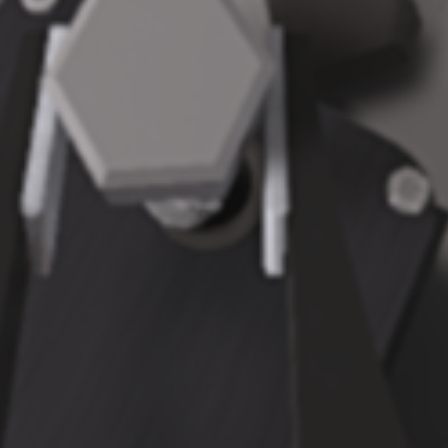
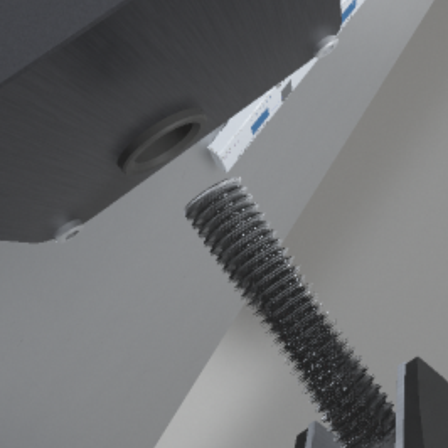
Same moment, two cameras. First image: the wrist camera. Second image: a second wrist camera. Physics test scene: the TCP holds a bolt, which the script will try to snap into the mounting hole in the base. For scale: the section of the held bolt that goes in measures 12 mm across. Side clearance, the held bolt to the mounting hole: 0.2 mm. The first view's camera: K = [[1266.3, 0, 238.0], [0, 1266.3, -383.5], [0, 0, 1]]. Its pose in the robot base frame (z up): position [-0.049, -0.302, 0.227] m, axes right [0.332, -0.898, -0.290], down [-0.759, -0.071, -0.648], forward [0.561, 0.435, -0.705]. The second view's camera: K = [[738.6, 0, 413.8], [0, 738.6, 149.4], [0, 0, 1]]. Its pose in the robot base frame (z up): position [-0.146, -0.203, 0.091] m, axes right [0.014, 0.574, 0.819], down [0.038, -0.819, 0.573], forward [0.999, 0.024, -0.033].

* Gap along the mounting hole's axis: 12.7 mm

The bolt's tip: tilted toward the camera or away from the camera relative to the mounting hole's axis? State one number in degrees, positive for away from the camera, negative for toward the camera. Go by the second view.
+1
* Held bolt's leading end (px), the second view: [211, 194]
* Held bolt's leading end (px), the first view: [183, 178]
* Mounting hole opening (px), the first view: [209, 180]

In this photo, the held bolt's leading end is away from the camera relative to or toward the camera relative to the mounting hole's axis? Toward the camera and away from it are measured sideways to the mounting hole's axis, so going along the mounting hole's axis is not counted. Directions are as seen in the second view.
Toward

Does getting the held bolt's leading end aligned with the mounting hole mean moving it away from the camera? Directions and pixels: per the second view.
Yes
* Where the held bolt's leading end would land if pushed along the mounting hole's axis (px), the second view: [169, 138]
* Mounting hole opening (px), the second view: [167, 146]
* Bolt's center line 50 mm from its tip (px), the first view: [165, 102]
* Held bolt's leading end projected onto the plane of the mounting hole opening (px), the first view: [189, 196]

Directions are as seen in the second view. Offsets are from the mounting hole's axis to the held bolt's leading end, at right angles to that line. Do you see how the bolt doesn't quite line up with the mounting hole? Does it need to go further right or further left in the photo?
It needs to go further left.

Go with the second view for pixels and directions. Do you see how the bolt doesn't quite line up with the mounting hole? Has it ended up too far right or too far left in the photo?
It's ended up too far right.
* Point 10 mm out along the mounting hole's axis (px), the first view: [206, 165]
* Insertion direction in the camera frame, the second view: [-0.62, -0.78, 0.08]

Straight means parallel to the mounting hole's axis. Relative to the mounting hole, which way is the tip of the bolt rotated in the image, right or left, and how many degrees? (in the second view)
Right, 3 degrees

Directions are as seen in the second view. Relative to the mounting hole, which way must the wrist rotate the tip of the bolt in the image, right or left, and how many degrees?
Left, 3 degrees
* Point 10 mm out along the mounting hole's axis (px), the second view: [199, 189]
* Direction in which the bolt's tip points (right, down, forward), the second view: [-0.58, -0.81, 0.11]
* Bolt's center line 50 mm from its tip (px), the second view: [370, 431]

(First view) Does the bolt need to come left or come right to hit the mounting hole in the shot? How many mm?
Right, 2.8 mm

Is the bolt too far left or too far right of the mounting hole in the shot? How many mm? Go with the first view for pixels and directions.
Left, 2.8 mm

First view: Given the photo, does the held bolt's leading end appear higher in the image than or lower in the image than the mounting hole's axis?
Lower
